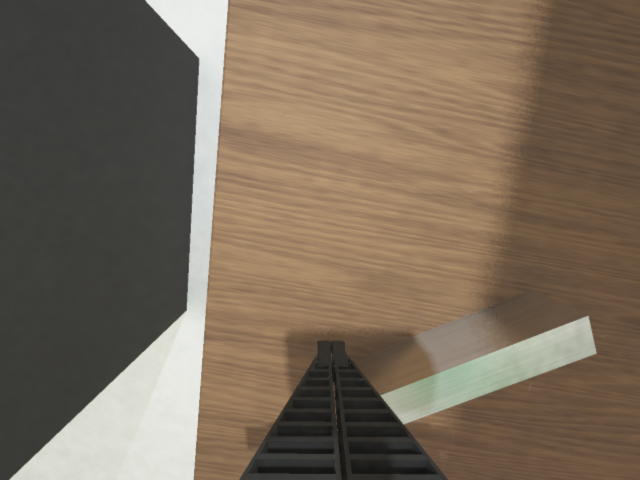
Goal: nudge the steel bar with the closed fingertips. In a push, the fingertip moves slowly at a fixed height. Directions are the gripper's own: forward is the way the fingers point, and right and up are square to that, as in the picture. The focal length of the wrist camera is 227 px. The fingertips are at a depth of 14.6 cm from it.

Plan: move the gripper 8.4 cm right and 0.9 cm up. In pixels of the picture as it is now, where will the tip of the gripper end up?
(462, 337)

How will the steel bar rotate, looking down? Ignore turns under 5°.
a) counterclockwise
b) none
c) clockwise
b

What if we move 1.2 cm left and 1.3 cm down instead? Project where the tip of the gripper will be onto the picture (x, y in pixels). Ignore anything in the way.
(311, 364)

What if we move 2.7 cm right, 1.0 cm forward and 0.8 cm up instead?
(370, 328)

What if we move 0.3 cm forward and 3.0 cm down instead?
(329, 382)

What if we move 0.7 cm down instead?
(330, 358)

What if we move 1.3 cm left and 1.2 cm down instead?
(310, 363)
